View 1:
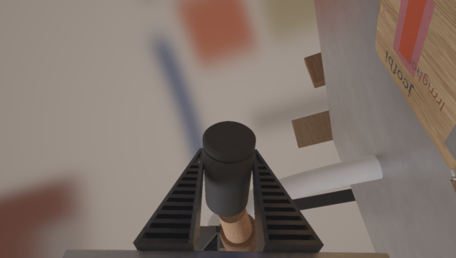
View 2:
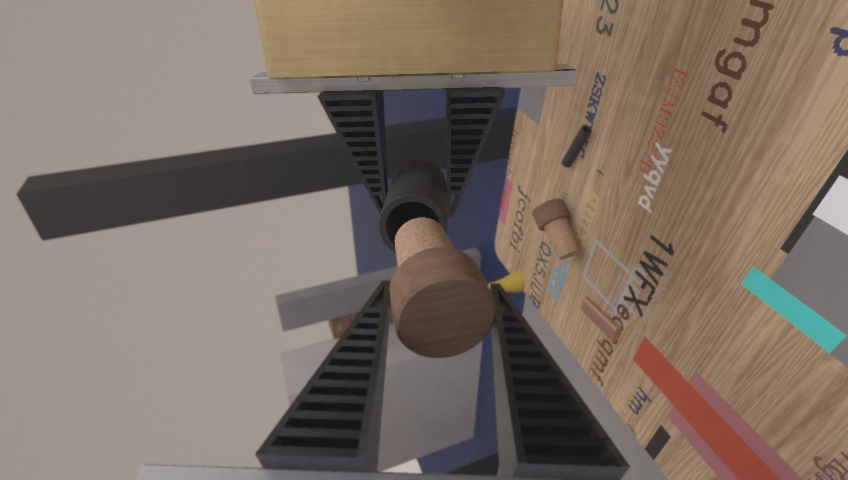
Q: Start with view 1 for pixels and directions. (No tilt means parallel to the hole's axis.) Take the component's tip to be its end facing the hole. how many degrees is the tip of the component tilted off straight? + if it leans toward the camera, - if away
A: +4.9°

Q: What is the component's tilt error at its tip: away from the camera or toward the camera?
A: The tip is off by 4.9° toward the camera.

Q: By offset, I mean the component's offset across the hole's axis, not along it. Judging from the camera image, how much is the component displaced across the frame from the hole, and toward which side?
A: 3.4 mm toward the right

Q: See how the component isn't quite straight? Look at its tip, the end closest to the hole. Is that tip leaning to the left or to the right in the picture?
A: Left

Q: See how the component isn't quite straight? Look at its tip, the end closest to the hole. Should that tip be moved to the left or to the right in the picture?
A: Right
